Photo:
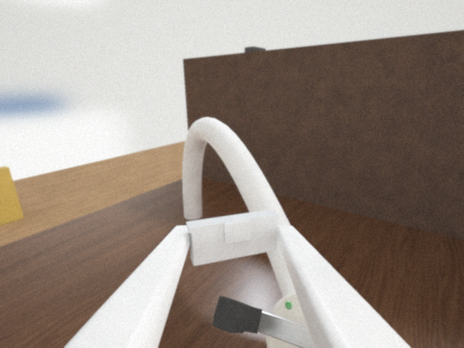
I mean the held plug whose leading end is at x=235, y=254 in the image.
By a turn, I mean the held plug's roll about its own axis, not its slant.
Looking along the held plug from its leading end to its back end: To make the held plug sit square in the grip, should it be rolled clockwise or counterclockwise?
Counterclockwise
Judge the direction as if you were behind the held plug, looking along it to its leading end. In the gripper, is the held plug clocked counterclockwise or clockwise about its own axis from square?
Counterclockwise
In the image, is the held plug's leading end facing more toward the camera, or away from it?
Away
